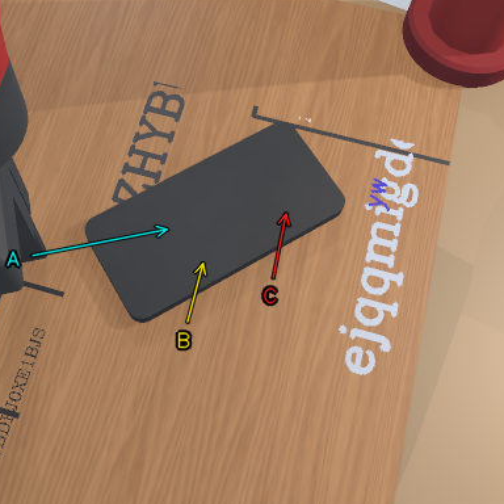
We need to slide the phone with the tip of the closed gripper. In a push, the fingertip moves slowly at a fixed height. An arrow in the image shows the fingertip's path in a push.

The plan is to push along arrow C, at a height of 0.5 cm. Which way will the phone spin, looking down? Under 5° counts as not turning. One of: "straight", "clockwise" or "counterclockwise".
counterclockwise
